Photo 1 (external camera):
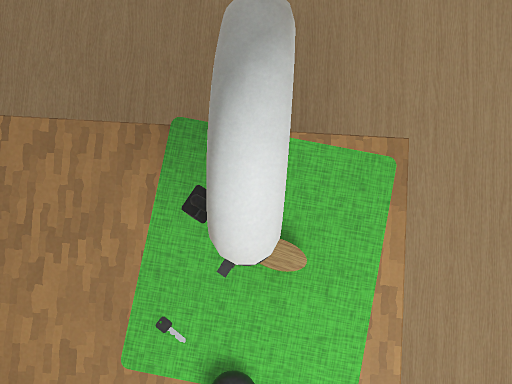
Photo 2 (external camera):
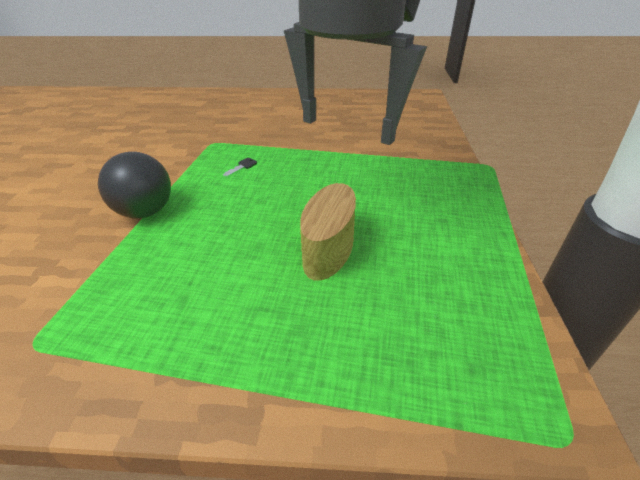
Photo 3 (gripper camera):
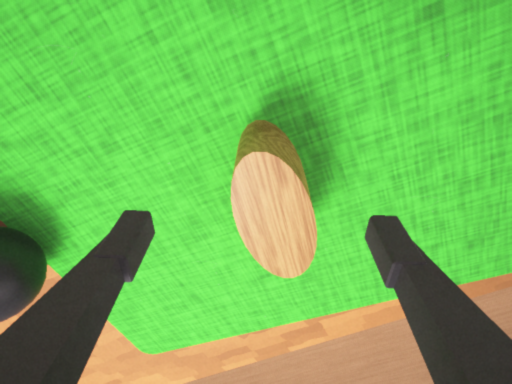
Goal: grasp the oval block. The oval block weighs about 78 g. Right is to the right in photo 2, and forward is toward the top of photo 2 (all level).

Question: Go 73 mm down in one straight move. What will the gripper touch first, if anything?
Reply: Nothing
